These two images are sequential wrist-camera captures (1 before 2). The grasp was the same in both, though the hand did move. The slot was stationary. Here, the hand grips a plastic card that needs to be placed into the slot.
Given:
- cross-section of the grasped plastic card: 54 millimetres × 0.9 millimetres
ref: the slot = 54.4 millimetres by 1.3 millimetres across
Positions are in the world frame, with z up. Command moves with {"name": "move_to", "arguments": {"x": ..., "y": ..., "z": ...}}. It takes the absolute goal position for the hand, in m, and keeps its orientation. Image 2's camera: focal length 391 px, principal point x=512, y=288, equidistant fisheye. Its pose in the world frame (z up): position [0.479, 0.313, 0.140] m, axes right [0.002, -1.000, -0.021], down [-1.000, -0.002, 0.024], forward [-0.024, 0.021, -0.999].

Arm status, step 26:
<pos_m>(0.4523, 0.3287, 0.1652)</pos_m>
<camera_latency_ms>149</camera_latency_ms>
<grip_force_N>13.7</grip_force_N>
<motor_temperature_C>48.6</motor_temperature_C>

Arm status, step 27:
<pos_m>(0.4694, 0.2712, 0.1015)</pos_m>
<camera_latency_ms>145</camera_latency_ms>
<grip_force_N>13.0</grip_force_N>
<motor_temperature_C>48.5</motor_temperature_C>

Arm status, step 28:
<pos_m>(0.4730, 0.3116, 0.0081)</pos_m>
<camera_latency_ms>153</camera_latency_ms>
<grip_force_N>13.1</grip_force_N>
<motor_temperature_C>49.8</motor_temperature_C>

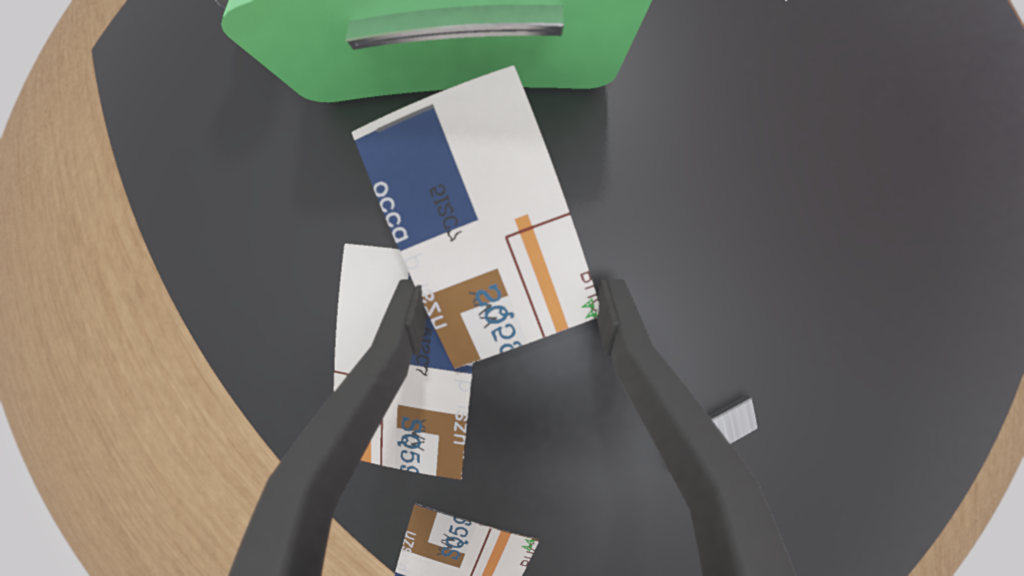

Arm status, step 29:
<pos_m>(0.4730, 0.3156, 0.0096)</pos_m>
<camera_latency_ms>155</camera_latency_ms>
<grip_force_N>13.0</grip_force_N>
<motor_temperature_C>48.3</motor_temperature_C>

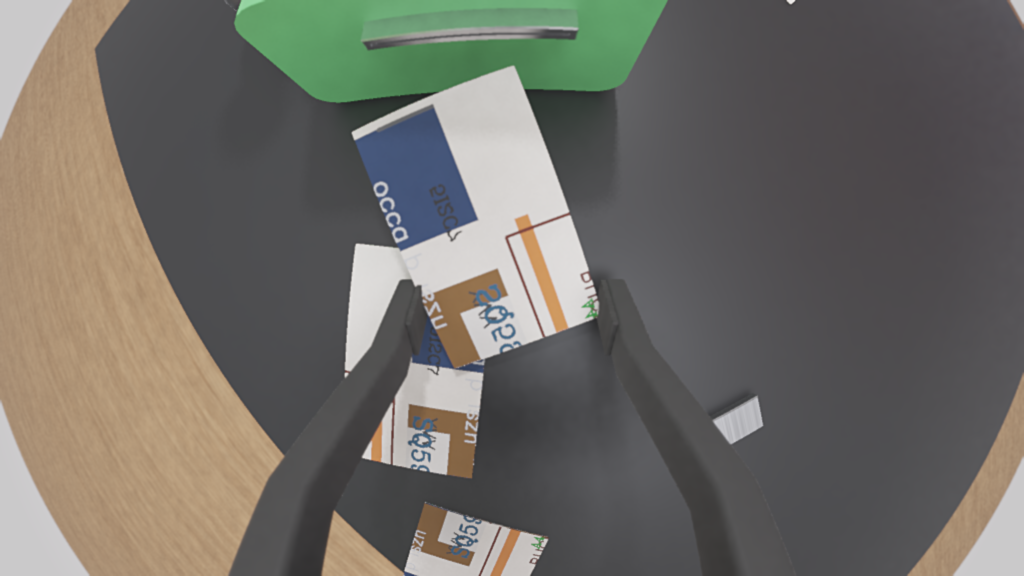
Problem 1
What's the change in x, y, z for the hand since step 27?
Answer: (0.0036, 0.0444, -0.0919)
